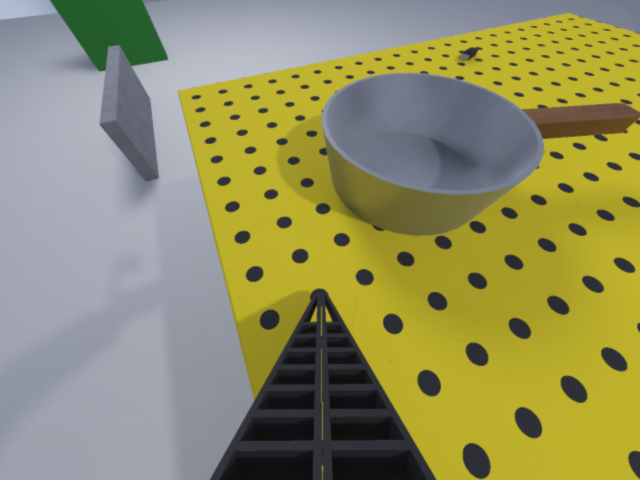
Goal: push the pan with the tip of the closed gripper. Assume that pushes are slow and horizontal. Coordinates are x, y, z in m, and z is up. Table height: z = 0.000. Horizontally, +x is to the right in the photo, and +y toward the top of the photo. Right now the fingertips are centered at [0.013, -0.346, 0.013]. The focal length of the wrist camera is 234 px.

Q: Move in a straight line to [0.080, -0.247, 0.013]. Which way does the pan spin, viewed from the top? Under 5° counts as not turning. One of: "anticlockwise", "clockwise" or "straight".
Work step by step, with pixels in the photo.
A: The push goes from [321, 298] to [398, 186].
In the photo, it goes mostly up.
The center of mass is at [416, 158]. Projected to the push's height, it's at [414, 164].
The push's line passes through the center of mass.
Pushing up, through the center of mass, slides it with almost no turn.
Answer: straight

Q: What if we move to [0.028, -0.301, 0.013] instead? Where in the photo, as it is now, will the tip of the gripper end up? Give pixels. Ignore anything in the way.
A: [340, 238]

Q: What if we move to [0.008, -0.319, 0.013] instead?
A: [313, 260]

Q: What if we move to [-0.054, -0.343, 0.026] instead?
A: [206, 285]

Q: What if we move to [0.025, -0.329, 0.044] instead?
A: [342, 249]

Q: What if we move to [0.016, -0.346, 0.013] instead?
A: [324, 298]

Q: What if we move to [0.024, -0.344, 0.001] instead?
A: [336, 301]
